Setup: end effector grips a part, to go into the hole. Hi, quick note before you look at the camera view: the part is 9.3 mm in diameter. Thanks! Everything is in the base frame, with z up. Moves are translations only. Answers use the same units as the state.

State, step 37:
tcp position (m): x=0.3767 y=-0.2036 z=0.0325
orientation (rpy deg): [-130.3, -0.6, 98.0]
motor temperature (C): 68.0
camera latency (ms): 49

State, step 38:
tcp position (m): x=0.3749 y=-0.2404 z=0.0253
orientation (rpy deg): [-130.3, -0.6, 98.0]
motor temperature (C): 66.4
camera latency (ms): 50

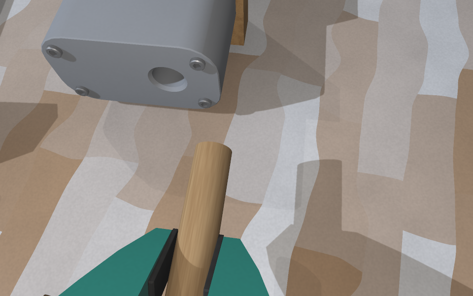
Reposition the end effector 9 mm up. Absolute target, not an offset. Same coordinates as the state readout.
x=0.3749 y=-0.2404 z=0.0343
